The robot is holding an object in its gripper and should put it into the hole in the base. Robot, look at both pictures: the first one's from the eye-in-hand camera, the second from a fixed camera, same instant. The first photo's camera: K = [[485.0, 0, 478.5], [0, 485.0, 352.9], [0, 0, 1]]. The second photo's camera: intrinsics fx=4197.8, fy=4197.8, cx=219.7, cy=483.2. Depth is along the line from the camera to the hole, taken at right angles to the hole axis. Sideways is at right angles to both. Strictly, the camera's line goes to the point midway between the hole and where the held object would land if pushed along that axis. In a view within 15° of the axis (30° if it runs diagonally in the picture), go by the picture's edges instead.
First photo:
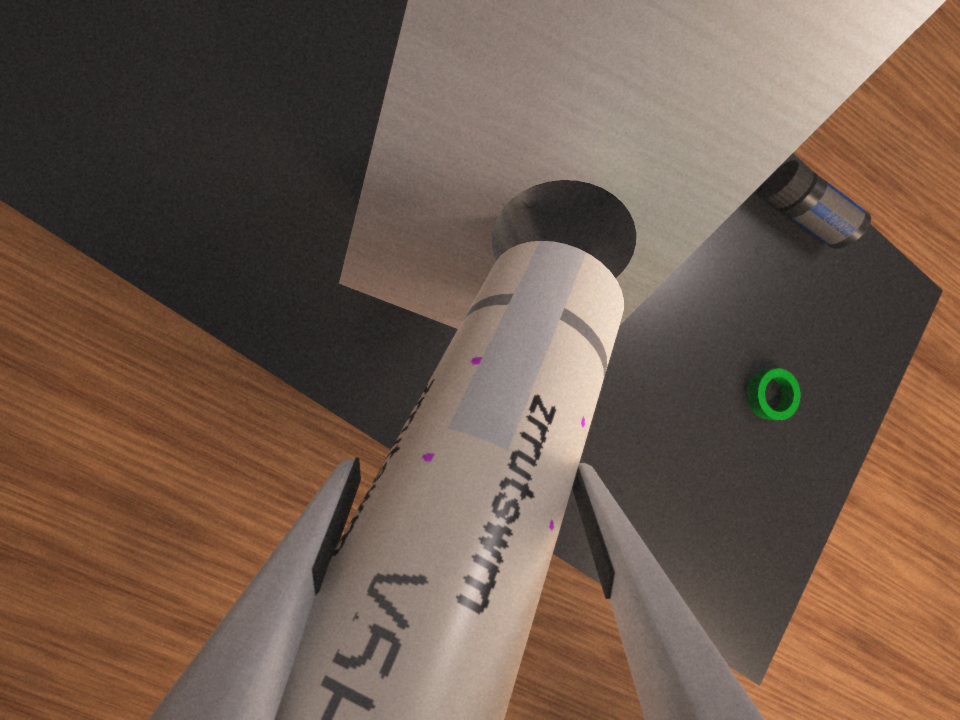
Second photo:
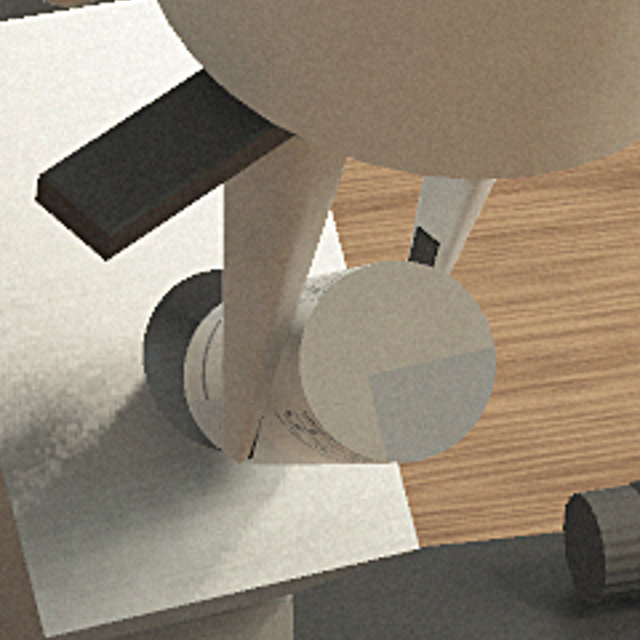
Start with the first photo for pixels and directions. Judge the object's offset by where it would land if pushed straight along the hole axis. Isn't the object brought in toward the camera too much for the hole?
No
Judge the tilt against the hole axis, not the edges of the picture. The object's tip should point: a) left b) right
a
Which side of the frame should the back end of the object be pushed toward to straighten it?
Right
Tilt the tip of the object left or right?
Left
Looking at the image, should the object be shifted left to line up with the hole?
No
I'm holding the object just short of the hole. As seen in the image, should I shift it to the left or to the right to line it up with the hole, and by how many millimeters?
To the right, 1.0 mm
